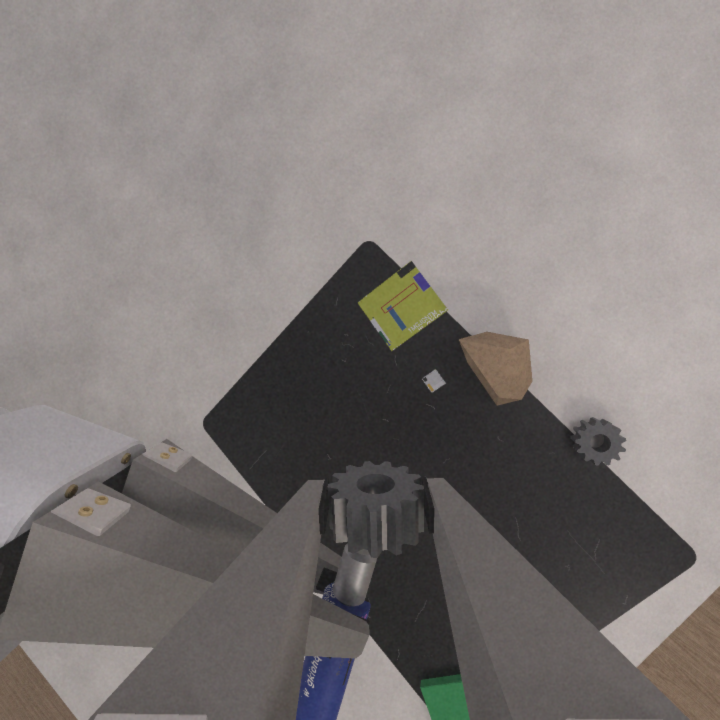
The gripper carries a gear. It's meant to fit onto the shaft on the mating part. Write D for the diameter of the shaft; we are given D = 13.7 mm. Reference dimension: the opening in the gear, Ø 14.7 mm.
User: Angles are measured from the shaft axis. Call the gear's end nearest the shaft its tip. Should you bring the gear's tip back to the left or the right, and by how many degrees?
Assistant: The left, 16°

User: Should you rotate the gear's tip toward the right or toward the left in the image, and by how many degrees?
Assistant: Toward the left, 16°

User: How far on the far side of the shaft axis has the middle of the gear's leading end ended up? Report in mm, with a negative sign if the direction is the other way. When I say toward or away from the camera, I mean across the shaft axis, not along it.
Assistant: -3.4

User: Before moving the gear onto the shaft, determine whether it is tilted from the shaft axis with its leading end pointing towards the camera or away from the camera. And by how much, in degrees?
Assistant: away, 10 deg

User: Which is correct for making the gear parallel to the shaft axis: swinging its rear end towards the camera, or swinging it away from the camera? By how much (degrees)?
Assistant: away, 10 deg

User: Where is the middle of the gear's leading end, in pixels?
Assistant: (376, 525)

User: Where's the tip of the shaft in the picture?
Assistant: (362, 547)

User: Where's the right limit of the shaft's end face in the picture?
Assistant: (373, 551)

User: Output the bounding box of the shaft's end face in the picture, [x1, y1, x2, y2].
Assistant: [350, 540, 373, 555]

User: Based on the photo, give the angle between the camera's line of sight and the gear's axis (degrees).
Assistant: 55 deg

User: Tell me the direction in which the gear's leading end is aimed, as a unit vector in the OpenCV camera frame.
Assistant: [0.04, 0.97, 0.22]

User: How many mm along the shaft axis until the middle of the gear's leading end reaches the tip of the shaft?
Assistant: 12.7 mm

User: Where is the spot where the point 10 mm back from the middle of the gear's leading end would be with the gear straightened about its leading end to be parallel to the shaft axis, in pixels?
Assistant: (383, 501)

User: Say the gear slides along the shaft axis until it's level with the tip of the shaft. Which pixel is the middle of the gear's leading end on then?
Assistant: (367, 554)
